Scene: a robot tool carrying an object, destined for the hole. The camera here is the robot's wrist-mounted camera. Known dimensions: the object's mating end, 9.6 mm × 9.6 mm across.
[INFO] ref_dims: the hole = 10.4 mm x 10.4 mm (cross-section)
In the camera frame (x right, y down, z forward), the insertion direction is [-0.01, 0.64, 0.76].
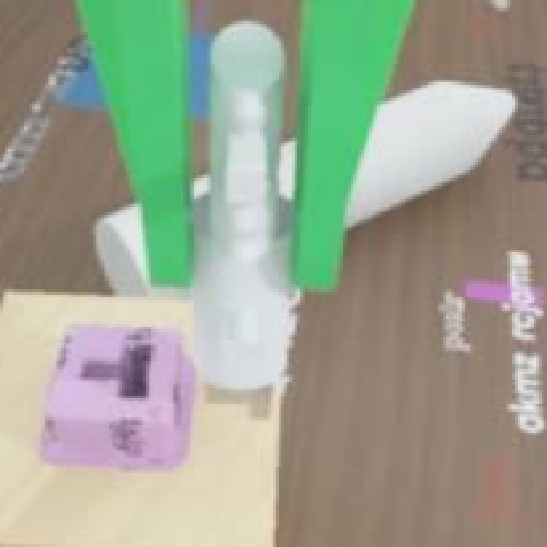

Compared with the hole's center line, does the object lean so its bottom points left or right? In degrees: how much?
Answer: 2° left
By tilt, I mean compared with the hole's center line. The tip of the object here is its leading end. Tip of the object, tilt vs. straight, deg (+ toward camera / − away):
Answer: 8°
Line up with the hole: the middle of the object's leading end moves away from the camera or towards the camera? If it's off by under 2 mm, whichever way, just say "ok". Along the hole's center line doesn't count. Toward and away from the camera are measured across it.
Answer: away
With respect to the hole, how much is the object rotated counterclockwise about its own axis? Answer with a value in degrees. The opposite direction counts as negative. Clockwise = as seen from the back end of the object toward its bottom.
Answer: 3
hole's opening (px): (115,369)
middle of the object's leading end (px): (238,397)
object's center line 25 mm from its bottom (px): (242,257)
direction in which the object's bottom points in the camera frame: [-0.03, 0.75, 0.67]
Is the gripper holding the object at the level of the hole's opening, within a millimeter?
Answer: yes
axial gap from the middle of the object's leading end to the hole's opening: 1 mm
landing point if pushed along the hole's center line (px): (238,400)
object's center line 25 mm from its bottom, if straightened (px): (238,274)
